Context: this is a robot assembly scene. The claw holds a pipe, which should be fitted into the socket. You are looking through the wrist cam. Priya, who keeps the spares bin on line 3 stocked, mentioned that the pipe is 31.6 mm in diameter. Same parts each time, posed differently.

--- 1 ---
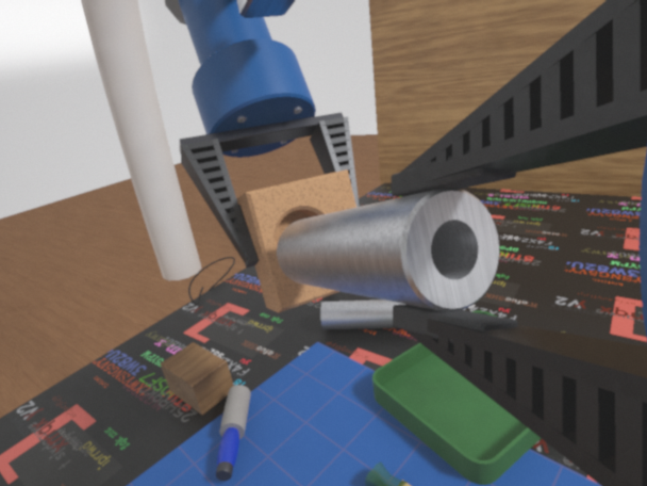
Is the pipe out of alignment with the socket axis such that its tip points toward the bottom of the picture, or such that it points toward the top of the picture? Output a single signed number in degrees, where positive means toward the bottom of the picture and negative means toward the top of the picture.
-1
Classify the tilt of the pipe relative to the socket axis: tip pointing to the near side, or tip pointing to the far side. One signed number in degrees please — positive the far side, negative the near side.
-1

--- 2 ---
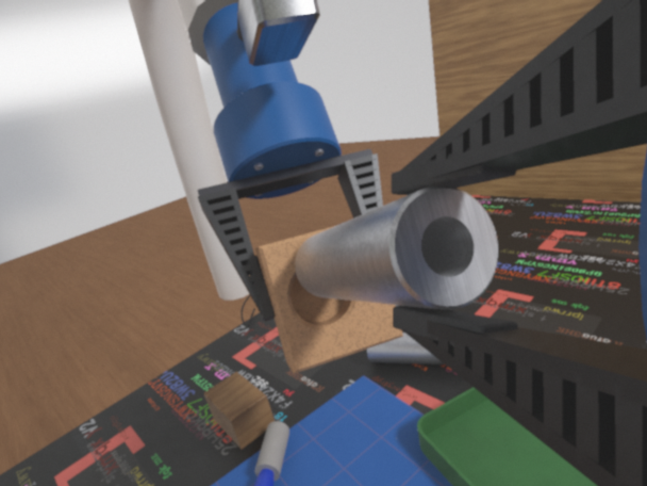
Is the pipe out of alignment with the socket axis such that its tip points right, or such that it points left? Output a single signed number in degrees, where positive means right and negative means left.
-4
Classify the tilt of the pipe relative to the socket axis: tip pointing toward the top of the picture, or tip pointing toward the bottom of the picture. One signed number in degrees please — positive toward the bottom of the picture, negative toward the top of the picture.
3
